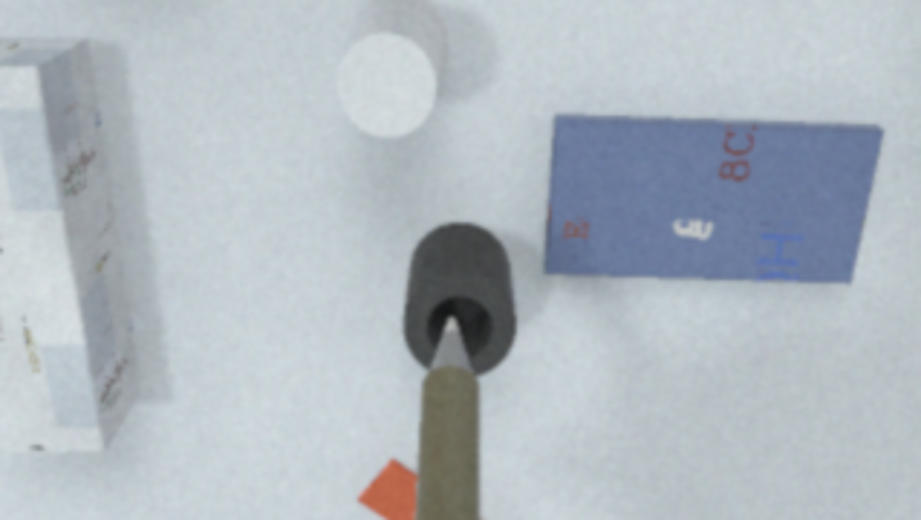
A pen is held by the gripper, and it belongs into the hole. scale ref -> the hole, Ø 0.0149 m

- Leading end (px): (452, 320)
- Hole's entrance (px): (459, 327)
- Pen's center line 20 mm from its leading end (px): (450, 394)
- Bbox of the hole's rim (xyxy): [426, 296, 492, 358]
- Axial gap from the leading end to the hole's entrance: 43.6 mm
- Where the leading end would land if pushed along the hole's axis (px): (453, 246)

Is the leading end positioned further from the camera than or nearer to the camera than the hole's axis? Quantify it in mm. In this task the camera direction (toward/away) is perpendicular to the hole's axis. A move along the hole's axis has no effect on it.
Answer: 18.6 mm nearer

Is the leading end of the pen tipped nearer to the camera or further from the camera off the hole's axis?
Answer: Nearer

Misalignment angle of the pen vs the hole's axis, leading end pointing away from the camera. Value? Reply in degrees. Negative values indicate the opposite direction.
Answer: -17.4

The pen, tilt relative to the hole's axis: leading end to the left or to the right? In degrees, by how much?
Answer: 0.3 degrees right
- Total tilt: 17.4 degrees
